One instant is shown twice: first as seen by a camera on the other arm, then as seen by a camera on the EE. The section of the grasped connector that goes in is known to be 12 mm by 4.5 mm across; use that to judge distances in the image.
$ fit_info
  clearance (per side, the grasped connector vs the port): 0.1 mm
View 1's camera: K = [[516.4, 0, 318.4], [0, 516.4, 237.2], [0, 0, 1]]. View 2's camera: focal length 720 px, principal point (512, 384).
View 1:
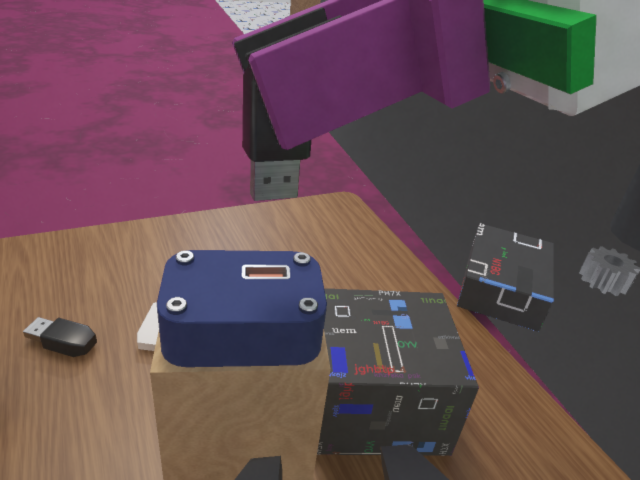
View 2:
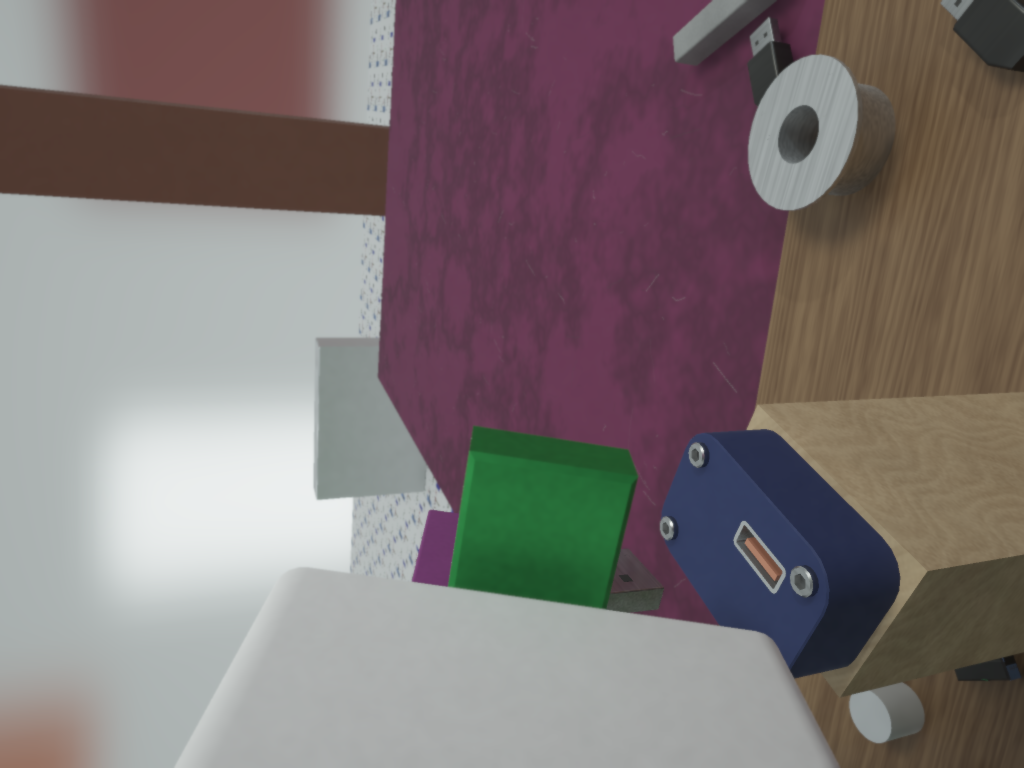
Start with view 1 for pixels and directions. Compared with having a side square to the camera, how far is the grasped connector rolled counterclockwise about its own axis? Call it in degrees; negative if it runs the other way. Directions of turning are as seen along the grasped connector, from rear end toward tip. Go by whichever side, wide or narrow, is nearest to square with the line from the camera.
+17

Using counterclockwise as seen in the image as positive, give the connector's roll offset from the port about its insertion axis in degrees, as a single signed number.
13

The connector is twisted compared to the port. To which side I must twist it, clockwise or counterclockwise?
Clockwise

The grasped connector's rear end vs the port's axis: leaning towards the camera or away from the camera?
away

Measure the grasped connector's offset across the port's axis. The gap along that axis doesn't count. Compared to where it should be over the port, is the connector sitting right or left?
right
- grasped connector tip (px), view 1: (273, 196)
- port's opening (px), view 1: (266, 271)
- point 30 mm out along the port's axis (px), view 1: (270, 181)
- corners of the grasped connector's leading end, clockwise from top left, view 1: (249, 193), (292, 190), (297, 198), (253, 201)
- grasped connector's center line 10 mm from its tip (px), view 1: (275, 160)
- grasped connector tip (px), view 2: (643, 577)
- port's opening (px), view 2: (758, 556)
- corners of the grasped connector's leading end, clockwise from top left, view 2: (628, 547), (665, 587), (659, 610), (623, 569)
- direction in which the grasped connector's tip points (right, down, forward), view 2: [0.92, 0.02, 0.40]
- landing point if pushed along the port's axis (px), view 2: (761, 560)
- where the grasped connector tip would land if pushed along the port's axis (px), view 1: (269, 272)

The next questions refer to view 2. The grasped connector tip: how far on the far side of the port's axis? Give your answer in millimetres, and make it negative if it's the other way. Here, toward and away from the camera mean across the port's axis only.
-1

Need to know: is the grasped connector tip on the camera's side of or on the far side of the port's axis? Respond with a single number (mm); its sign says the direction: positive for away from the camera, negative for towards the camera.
-1
